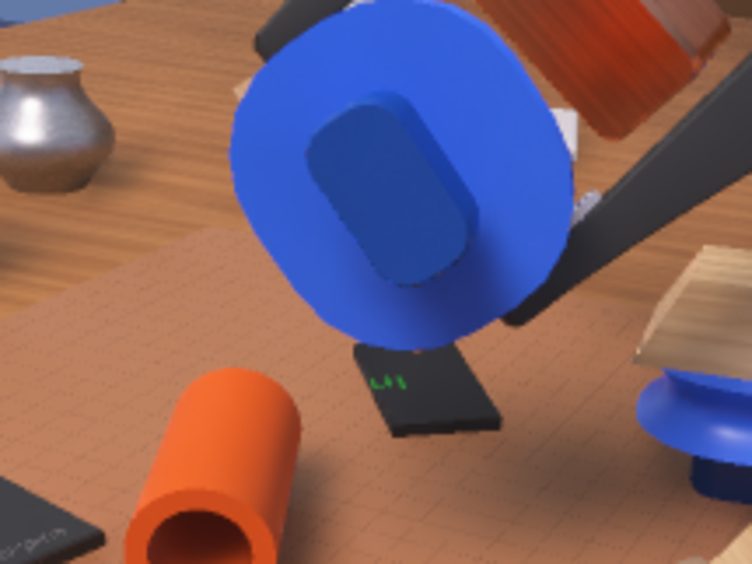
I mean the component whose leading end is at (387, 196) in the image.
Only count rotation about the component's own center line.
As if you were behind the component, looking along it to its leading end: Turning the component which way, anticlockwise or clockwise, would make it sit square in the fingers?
Clockwise
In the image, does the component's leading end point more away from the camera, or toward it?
Toward
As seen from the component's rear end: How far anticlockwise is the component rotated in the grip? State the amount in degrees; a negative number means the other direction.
9
